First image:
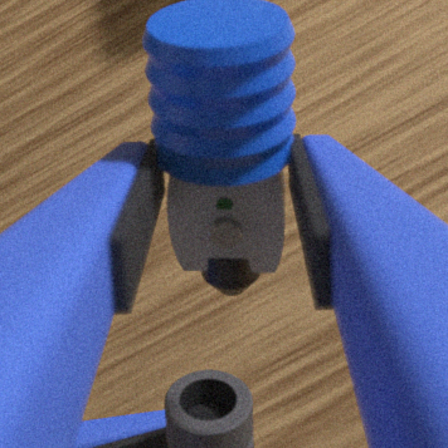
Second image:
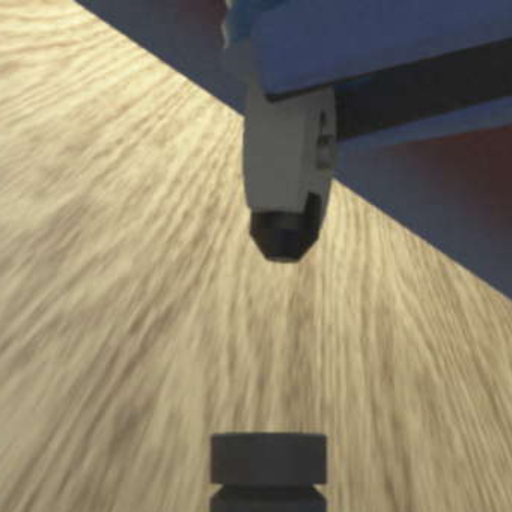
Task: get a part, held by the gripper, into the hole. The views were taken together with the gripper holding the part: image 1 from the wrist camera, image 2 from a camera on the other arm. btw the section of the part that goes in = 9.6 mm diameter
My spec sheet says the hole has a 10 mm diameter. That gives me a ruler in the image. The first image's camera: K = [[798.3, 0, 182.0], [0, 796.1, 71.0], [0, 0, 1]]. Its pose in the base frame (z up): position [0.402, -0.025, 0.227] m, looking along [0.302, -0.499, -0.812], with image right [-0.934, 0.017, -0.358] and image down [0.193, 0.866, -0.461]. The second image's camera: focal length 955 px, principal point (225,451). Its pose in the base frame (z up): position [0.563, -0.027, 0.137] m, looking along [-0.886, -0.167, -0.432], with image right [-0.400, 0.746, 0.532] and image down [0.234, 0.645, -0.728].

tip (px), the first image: (232,286)

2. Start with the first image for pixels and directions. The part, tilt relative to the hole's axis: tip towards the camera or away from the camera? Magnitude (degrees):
away, 5°

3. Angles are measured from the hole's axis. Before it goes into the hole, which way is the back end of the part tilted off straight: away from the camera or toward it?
The back end is tilted 5° toward the camera.
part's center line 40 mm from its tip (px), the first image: (219,60)
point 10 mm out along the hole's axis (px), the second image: (268,356)

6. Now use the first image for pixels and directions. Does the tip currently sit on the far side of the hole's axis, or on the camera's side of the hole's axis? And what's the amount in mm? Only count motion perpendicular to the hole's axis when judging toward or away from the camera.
camera's side, 0.9 mm

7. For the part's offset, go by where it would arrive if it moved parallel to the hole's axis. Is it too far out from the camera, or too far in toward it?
Too far in toward the camera, 0.9 mm.
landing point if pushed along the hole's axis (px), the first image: (236,402)
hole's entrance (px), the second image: (268,433)
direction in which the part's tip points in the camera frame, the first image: [0.07, 0.91, 0.42]
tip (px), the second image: (281,260)

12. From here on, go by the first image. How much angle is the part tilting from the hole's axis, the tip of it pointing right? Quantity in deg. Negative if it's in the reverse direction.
1
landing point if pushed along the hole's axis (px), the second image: (281,434)
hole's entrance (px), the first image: (208,398)
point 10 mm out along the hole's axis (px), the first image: (205,351)
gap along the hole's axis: 23.4 mm
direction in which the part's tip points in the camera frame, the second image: [-0.08, 1.00, 0.03]

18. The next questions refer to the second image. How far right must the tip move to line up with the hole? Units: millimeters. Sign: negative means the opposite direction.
-1.7

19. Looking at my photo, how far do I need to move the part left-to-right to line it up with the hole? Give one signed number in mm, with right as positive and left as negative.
-1.7 mm
